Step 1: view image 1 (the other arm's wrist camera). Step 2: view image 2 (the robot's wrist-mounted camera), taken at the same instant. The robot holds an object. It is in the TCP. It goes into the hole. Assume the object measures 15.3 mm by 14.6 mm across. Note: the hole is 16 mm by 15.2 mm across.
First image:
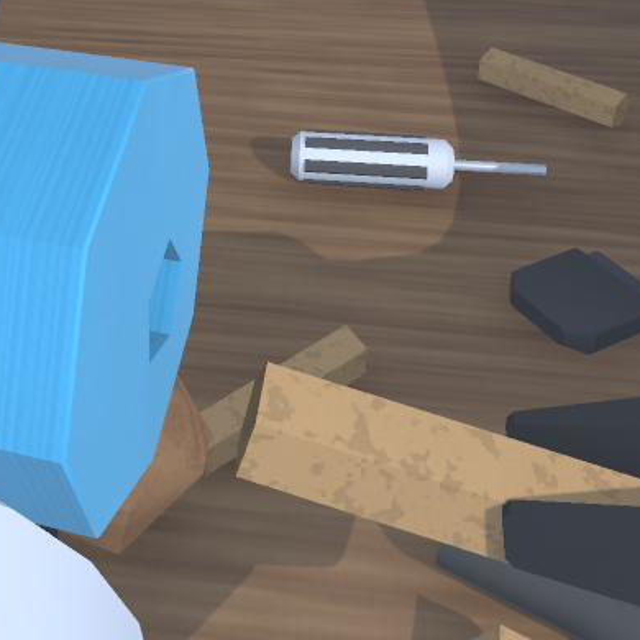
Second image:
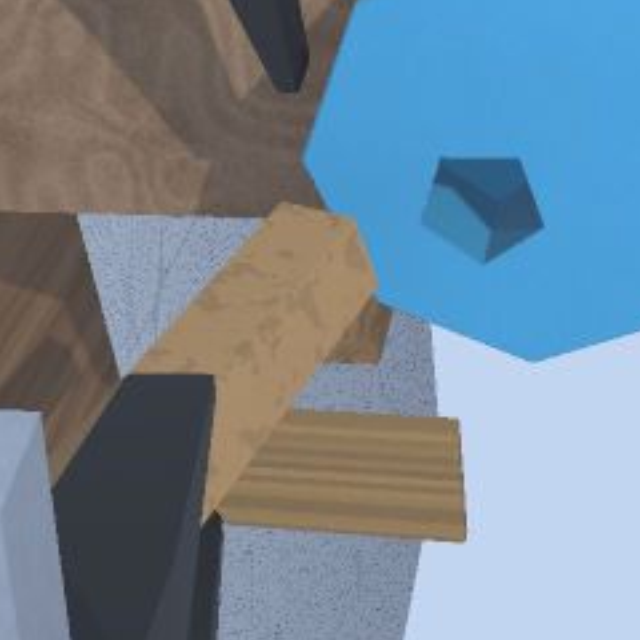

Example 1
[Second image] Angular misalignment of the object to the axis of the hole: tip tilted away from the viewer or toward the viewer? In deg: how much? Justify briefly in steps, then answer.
Tip at [320, 254]
20 mm back along its center line: [240, 352]
If it were straight, that would be at [279, 341]
The difference has a component of 28.1 px away from the viewer
At about 7.47 px/mm, that's 28.1 / 7.47 = 3.8 mm
Its rear end leans asin(3.8 / 20) = 11° that way, so its tip points toward the viewer
So: 11° toward
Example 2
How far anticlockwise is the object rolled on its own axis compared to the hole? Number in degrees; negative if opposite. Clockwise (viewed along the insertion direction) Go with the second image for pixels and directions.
-4
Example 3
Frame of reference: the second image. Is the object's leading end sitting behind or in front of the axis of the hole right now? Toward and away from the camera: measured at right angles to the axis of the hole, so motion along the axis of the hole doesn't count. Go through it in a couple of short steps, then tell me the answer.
The second image: tip at [320, 254], hole at [480, 207]
The first image: tip at [250, 416], hole at [164, 299]
Let g be the gap along the axis, d the offset away from the second image's camera, and s the offset to the right in the second image
s ≈ -16.5 mm
In the second image it looks 10.4 mm out along the axis: 0.45 g + 0.89 d + 0.1 s = 10.4
In the first image it looks 14.3 mm out along the axis: 0.97 g + 0.21 d - 0.07 s = 14.3
Solving: g = 11.9 mm, d = 7.5 mm
So: behind
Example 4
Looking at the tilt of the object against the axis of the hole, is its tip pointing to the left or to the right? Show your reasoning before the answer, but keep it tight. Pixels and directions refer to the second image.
Tip at [320, 254]
20 mm back along its center line: [240, 352]
If it were straight, that would be at [279, 341]
The difference has a component of 34.2 px to the left
At about 9.18 px/mm, that's 34.2 / 9.18 = 3.7 mm
Its rear end leans asin(3.7 / 20) = 11° that way, so its tip points to the right
So: right
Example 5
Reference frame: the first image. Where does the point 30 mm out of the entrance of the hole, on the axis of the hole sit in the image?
[396, 343]
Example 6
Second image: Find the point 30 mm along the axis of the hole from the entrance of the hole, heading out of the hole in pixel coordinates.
[447, 331]
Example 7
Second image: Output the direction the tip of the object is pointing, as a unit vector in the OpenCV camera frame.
[0.42, -0.54, 0.73]
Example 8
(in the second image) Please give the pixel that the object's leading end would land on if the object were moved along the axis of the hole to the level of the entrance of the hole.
[340, 211]
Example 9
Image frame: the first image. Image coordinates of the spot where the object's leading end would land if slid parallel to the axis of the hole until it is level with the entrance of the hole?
[167, 398]
